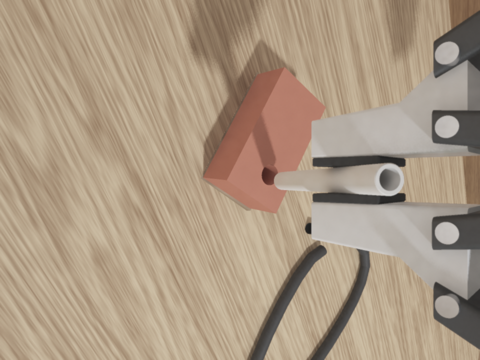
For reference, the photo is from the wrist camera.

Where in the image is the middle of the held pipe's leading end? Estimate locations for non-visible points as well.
(282, 180)
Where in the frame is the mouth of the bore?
(269, 174)
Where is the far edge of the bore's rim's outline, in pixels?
(278, 175)
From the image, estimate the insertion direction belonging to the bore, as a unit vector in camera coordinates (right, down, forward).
[-0.56, -0.06, 0.83]
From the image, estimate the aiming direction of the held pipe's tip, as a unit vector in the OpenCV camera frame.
[-0.20, 0.01, 0.98]
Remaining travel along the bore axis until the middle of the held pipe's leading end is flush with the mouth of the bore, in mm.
8.8 mm
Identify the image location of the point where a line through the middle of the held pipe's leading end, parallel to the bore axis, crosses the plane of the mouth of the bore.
(268, 179)
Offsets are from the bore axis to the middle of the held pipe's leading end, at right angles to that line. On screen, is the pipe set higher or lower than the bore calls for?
lower
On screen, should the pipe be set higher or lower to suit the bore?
higher
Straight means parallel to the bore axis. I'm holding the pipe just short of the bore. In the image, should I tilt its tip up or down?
Up
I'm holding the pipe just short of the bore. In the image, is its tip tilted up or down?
Down
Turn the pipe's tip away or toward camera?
toward
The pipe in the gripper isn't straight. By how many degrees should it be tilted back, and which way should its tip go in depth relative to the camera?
22.6°, tip toward the camera
